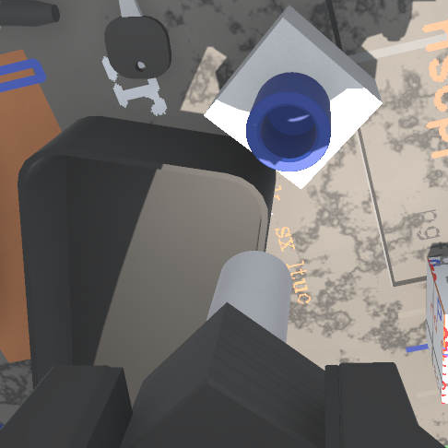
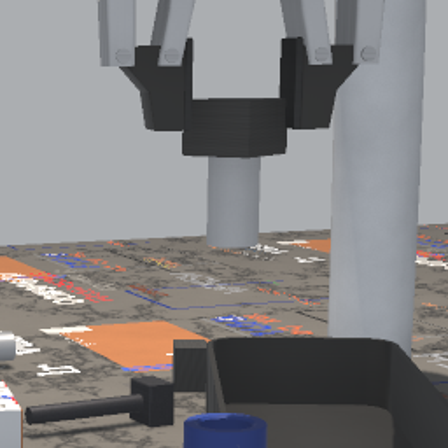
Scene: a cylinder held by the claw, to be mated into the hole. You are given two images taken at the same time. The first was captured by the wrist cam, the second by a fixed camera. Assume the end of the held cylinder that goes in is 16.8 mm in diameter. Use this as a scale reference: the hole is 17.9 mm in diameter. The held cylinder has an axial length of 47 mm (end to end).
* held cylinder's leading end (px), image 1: (256, 281)
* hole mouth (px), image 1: (288, 133)
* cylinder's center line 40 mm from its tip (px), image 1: (227, 425)
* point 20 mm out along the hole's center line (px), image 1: (283, 158)
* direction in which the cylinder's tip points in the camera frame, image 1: [-0.02, -0.42, 0.91]
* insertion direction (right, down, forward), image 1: [-0.02, -0.42, 0.91]
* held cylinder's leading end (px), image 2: (232, 244)
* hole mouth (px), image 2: (225, 422)
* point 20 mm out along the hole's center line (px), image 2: (226, 362)
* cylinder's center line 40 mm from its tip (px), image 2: (235, 120)
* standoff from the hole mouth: 56 mm
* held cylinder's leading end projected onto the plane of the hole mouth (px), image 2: (228, 410)
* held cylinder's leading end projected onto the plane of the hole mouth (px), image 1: (276, 178)
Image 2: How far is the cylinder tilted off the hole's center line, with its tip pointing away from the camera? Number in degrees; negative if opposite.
0
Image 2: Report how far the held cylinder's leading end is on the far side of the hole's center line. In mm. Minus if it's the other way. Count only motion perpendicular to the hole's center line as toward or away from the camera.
16
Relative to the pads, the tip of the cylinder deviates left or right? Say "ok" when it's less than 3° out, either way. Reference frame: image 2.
ok
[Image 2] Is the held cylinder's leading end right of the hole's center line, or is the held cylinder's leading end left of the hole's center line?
right
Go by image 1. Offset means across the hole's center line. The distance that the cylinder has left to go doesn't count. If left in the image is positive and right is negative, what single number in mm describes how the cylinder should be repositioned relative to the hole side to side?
-1 mm
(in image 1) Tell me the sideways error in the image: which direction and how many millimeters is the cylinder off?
Left, 1 mm
